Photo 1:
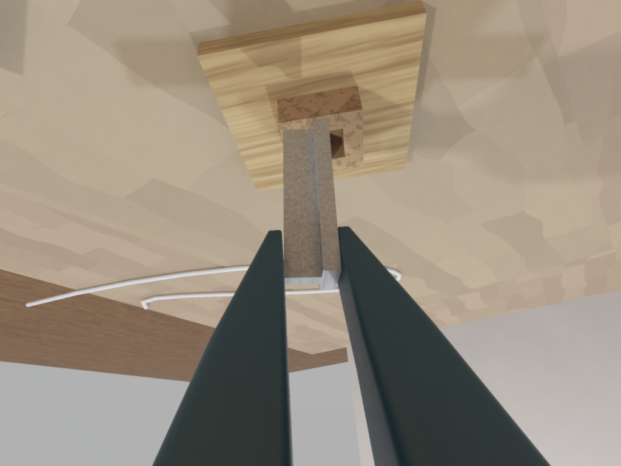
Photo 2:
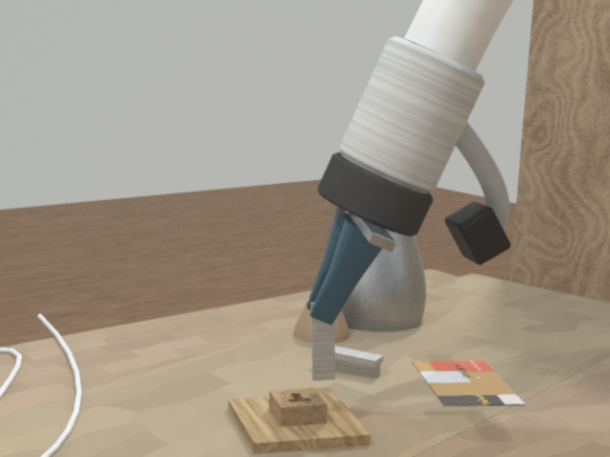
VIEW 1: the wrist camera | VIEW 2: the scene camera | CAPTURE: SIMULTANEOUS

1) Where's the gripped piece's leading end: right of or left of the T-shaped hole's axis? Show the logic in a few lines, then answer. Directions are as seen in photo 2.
Tip at [322, 376], T-shaped hole at [297, 397]
Gap along the axis ≈ 10.0 mm
Pushed straight in, it lands at [322, 392]
Its miss has a component of 23.9 px right
Scale that way ≈ 1.67 px/mm
Offset = 23.9 / 1.67 = 14.3 mm
Final answer: right
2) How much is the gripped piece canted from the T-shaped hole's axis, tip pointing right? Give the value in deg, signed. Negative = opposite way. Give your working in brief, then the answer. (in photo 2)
Tip at [322, 376]
30 mm back along its center line: [321, 328]
If it were straight, that would be at [325, 329]
The difference has a component of 3.2 px left
At about 1.68 px/mm, that's 3.2 / 1.68 = 1.9 mm
Its tail end leans asin(1.9 / 30) = 4° that way, so its tip points right
Final answer: +4
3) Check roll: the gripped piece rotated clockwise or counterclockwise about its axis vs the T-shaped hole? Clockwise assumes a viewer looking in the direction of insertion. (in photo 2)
clockwise
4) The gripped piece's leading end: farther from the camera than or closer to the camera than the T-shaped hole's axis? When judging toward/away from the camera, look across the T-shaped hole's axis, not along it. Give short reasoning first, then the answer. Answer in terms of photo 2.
Photo 2: tip at [322, 376], T-shaped hole at [297, 397]
Photo 1: tip at [304, 135], T-shaped hole at [324, 146]
Let g be the gap along the axis, d the offset away from photo 2's camera, and s the offset to the right in photo 2
s ≈ 14.3 mm
In photo 2 it looks 12.8 mm out along the axis: 0.94 g + 0.35 d = 12.8
In photo 1 it looks -5.5 mm across the axis (right is positive): -0.96 d + 0.29 s = -5.5
Solving: g = 9.9 mm, d = 10.0 mm
Final answer: farther
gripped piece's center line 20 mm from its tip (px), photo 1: [307, 189]
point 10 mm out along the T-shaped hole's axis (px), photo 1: [327, 167]
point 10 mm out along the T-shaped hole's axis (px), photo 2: [298, 381]
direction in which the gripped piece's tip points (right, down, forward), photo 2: [0.02, 0.98, 0.18]
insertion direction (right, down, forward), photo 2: [-0.04, 0.98, 0.20]
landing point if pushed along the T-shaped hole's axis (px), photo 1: [302, 112]
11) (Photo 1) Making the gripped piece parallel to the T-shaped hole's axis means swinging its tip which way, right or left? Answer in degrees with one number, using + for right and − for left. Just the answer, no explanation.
-2
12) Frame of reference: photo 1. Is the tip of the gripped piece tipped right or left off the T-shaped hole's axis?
right
